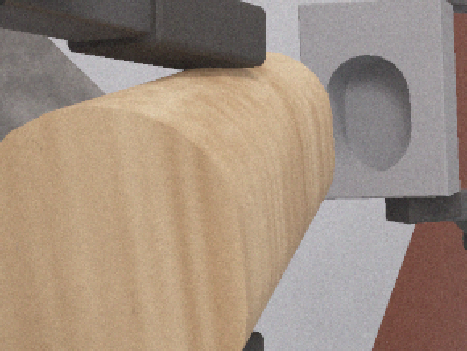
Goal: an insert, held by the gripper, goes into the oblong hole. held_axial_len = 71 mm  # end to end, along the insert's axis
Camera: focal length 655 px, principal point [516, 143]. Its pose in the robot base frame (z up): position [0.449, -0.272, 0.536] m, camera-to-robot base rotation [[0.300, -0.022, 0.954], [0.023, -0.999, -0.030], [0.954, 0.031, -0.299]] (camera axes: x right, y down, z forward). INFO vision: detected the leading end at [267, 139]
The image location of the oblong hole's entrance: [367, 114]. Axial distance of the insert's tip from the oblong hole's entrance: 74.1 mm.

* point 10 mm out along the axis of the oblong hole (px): [357, 113]
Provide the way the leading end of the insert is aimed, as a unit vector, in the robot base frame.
[0.89, 0.19, -0.41]
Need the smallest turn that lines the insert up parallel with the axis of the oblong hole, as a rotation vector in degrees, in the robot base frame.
[-2, -14, -11]
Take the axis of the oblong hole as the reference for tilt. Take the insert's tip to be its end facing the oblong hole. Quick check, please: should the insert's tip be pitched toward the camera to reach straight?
Yes
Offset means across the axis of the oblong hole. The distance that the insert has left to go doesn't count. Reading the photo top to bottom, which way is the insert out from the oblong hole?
Toward the bottom
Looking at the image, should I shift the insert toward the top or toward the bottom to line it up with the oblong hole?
Shift it toward the top of the image.
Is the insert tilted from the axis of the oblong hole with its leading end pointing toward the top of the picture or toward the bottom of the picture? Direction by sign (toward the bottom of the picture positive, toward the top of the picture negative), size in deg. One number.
-11
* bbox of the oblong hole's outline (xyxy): [325, 55, 410, 173]
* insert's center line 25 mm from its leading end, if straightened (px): [199, 142]
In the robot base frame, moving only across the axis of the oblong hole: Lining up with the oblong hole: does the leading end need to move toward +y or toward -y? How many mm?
6.7 mm +y
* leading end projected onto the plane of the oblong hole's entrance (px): [377, 134]
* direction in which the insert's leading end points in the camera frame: [-0.12, -0.22, 0.97]
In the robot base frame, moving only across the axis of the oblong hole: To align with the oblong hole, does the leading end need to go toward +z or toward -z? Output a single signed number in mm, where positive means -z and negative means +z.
3.4
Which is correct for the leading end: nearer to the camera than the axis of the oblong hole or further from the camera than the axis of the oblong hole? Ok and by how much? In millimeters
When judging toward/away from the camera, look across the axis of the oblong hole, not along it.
3.3 mm nearer
